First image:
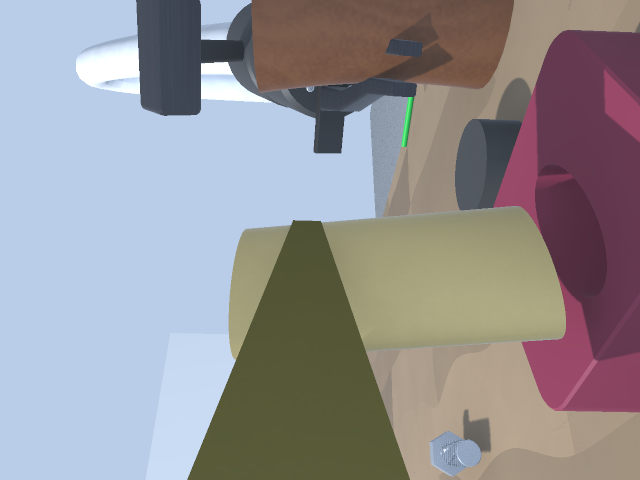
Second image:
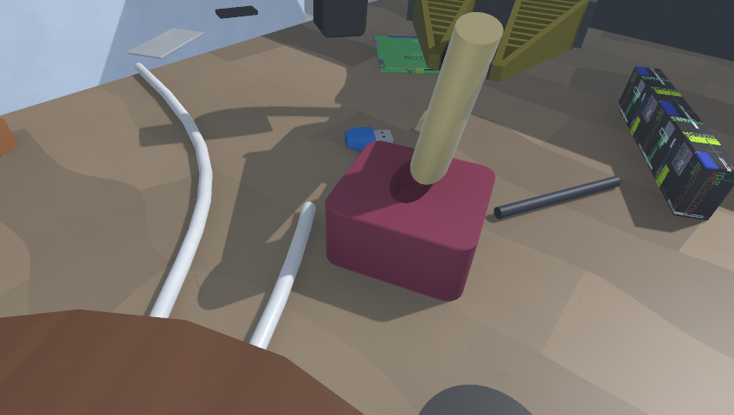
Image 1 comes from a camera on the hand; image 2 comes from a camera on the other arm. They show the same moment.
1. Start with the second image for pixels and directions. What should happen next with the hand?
Swing the grasped oval peg's rear end 8° left, pivoting on its tip. Shift the grasped oval peg 6.9 mm left and 5.6 mm towards the camera. Then slide it straight in.
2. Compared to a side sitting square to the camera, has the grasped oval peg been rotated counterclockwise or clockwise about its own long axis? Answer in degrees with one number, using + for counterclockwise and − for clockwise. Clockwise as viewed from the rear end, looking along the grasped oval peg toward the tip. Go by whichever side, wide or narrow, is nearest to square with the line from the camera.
-3
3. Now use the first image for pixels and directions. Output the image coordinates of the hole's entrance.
(565, 225)
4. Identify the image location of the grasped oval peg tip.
(534, 266)
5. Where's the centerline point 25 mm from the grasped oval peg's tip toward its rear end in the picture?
(414, 275)
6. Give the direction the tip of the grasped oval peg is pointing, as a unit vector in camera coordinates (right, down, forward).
[0.99, -0.08, -0.08]
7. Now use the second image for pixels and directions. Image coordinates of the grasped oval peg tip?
(430, 162)
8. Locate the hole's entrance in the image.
(412, 179)
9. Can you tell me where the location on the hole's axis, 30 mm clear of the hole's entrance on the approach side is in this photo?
(420, 121)
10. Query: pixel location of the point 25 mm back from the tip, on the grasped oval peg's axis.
(447, 115)
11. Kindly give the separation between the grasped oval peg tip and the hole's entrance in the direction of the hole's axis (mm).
7.0
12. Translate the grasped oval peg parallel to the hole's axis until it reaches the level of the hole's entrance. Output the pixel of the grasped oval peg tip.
(428, 174)
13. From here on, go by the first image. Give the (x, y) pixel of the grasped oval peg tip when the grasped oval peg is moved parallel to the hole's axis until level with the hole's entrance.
(567, 267)
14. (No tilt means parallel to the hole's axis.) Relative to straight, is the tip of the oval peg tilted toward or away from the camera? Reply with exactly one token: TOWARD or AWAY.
TOWARD
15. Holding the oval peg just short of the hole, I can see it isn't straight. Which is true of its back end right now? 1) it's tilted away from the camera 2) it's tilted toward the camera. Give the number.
1
